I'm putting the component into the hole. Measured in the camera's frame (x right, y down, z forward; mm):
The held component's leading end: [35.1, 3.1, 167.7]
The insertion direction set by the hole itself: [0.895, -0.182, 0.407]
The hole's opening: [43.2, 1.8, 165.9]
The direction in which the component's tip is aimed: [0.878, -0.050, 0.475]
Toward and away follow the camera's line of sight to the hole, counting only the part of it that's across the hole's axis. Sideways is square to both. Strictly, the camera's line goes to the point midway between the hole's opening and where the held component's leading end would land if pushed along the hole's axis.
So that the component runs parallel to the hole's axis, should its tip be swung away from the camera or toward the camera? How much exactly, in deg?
Toward, 5 degrees

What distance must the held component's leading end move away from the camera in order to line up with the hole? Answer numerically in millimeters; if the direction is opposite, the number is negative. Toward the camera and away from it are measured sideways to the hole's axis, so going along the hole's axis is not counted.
-5.0

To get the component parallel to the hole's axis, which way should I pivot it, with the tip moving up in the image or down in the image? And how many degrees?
Up, 7 degrees

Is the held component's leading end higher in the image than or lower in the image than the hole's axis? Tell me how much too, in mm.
Higher, 0.8 mm
